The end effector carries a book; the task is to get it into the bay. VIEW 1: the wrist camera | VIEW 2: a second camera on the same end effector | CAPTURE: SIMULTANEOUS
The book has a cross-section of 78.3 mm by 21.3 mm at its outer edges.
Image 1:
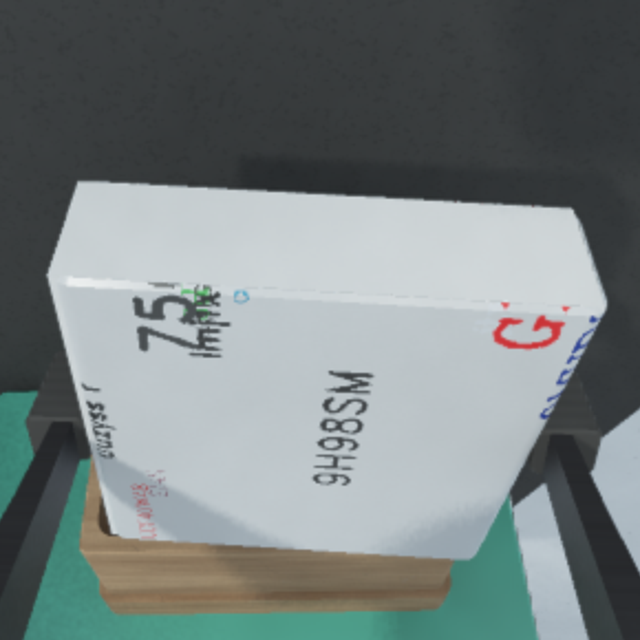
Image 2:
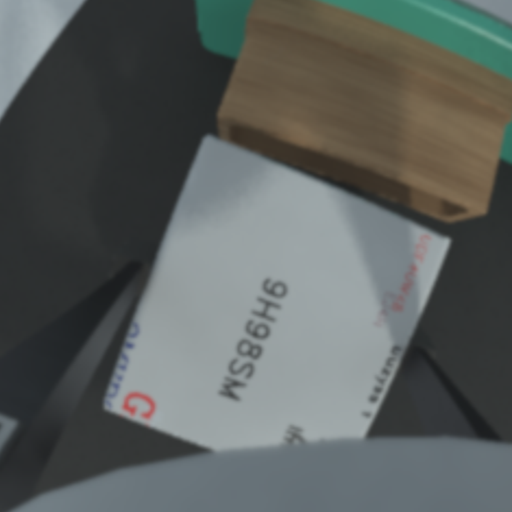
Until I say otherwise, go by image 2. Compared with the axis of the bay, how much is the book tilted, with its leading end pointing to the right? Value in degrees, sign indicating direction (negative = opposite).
+4
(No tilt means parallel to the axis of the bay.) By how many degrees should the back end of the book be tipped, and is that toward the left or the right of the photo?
4°, toward the right.
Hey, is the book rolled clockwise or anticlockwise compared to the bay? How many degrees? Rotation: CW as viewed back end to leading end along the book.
Clockwise, 3 deg
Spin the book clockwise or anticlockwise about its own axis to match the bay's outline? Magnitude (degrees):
Anticlockwise, 3 deg
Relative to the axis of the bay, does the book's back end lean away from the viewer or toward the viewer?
Away
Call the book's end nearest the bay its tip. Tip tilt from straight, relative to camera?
5° toward the camera.
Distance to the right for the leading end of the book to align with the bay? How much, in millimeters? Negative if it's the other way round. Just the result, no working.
+5
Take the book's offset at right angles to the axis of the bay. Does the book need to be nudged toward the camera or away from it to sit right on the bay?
Away from it
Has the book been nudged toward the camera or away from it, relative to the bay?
Toward it
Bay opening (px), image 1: [269, 483]
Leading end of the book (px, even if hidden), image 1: [295, 502]
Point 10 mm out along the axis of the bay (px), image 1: [268, 467]
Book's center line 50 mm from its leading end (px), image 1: [311, 375]
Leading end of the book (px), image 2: [327, 188]
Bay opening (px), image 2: [348, 172]
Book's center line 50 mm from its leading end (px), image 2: [265, 341]
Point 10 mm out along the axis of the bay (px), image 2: [339, 202]
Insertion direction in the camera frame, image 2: [0.31, -0.95, 0.00]
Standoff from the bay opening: 9 mm
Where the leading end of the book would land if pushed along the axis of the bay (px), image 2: [335, 161]
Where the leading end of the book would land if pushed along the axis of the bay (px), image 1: [295, 515]
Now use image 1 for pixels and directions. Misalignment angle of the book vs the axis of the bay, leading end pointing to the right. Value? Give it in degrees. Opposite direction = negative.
-4
